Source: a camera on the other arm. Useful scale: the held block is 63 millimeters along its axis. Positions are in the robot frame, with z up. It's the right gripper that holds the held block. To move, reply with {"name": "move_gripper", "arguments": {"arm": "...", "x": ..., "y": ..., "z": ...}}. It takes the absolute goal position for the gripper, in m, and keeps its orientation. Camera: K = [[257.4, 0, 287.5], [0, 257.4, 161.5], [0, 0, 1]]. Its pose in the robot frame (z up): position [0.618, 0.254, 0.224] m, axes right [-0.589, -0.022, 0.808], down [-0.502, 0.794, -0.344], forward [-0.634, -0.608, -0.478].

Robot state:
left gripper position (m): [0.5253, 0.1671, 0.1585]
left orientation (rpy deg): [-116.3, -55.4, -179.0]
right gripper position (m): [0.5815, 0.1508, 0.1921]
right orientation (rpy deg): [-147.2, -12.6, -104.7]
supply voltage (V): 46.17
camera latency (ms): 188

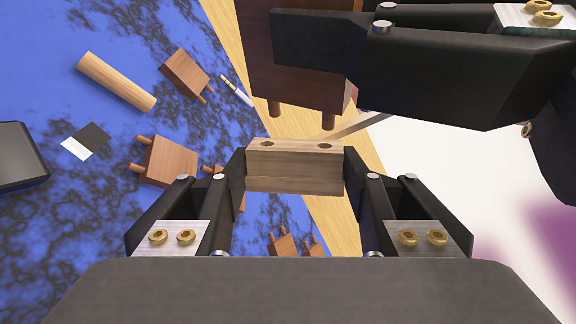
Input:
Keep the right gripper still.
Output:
{"name": "move_gripper", "arguments": {"arm": "right", "x": 0.5815, "y": 0.1508, "z": 0.1921}}

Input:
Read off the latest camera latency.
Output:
188 ms
